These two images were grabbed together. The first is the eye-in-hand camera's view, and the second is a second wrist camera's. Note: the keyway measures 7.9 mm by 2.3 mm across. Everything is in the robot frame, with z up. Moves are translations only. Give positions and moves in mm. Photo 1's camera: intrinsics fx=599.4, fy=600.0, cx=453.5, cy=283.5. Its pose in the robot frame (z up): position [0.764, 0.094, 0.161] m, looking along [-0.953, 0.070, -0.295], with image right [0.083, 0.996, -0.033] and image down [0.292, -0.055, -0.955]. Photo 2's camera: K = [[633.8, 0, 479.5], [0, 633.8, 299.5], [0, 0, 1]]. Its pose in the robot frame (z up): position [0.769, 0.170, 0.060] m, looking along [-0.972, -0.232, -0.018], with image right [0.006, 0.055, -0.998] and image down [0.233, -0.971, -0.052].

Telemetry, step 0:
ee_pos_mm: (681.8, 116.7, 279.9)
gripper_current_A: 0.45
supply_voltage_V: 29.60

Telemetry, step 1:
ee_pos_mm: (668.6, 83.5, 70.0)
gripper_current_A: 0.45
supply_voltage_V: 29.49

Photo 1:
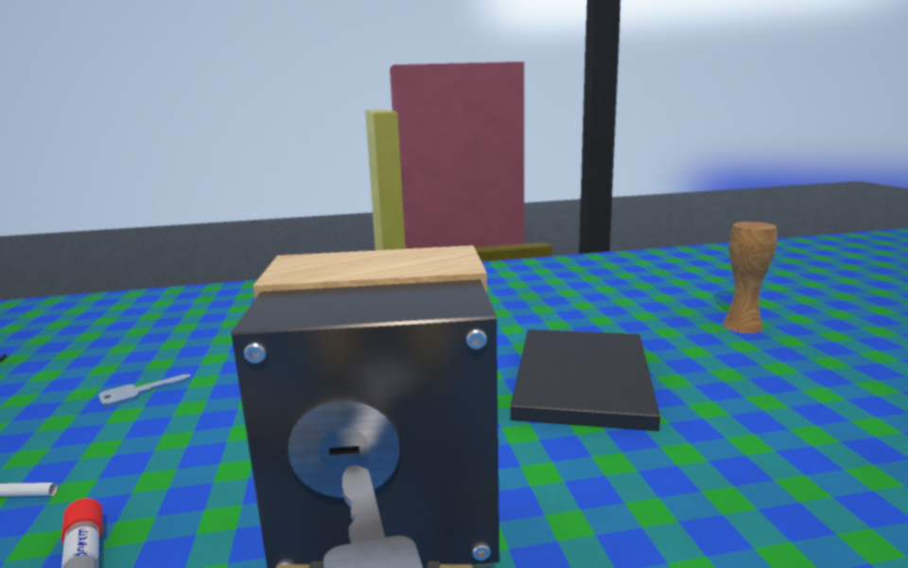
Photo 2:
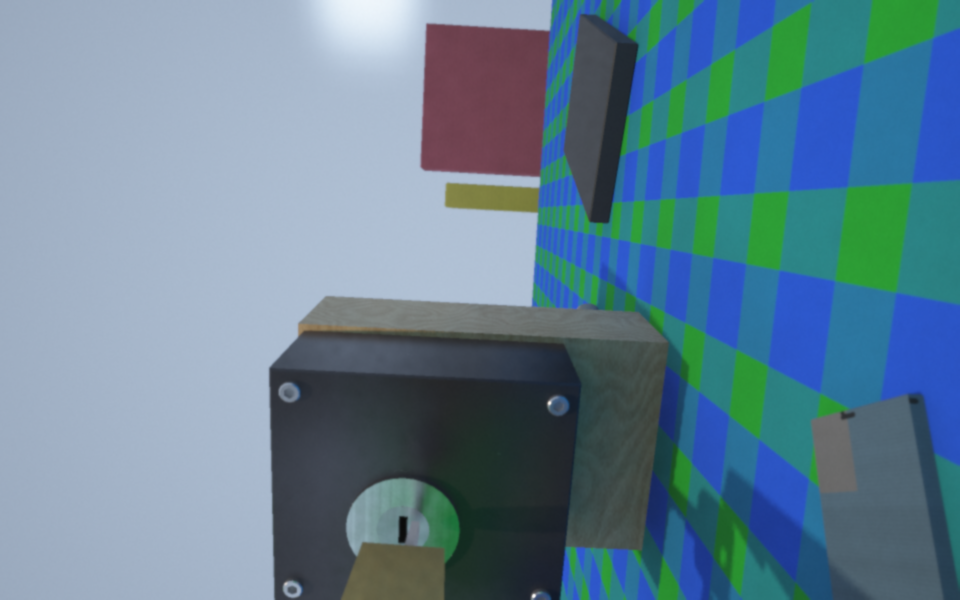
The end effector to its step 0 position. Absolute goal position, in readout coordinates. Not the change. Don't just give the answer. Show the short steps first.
Now at (668.6, 83.5, 70.0)
Move by (13.2, 33.2, 209.9)
x: 668.6 + 13.2 = 681.8
y: 83.5 + 33.2 = 116.7
z: 70.0 + 209.9 = 279.9
Final answer: (681.8, 116.7, 279.9)
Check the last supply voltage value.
29.49 V
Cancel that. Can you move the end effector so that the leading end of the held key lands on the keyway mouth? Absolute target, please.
(665.0, 81.4, 73.5)
